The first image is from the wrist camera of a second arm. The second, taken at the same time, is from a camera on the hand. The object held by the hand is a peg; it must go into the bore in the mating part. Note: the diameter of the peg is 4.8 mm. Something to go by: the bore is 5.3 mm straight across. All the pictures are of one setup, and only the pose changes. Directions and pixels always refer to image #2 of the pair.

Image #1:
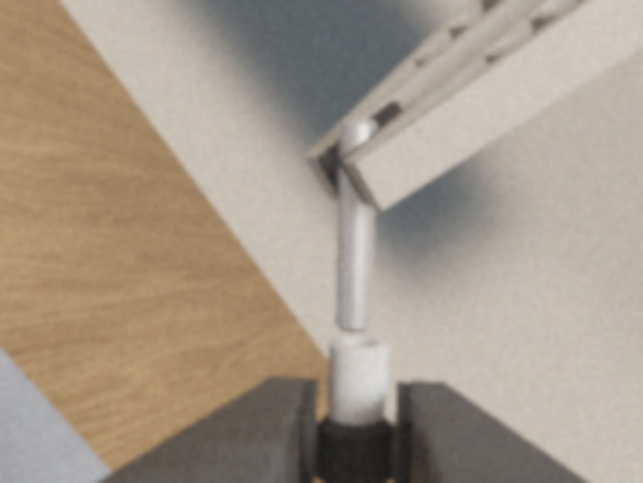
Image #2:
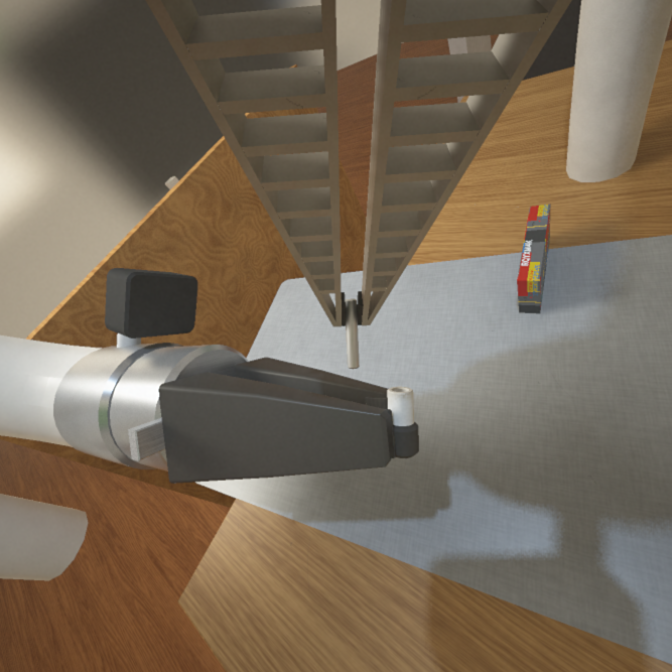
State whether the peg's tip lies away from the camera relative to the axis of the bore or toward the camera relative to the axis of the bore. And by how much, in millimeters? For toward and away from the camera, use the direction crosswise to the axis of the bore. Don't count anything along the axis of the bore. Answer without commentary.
away, 8.2 mm
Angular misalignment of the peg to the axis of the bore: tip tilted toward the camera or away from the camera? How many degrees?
0.0 deg
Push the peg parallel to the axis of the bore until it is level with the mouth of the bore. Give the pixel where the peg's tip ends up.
(354, 384)

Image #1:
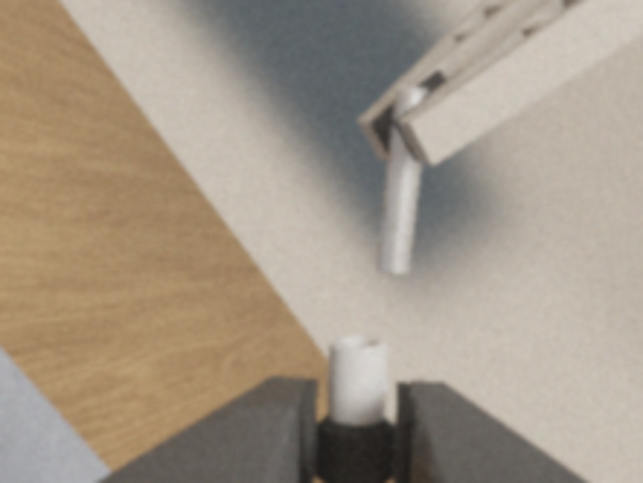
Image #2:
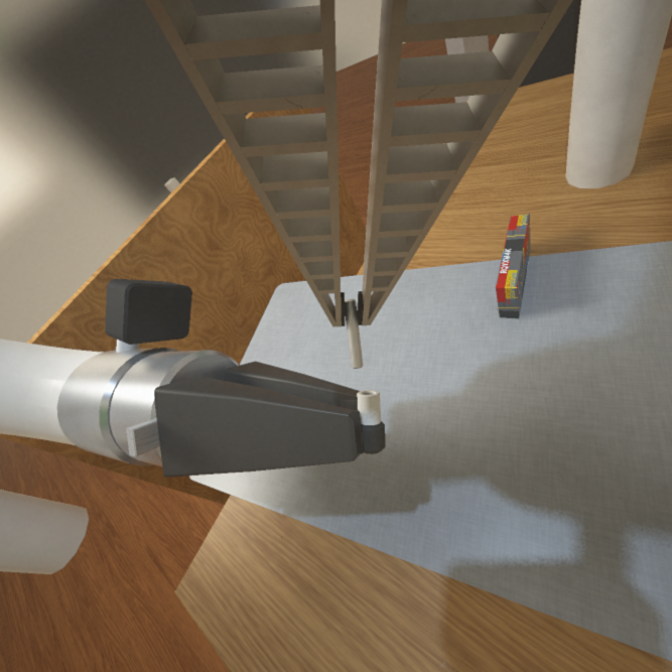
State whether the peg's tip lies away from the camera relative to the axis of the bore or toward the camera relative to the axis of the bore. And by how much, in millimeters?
toward, 3.3 mm
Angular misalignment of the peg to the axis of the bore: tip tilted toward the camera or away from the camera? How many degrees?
away, 2.7 deg
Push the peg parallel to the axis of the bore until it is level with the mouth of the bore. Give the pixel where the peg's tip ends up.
(358, 395)
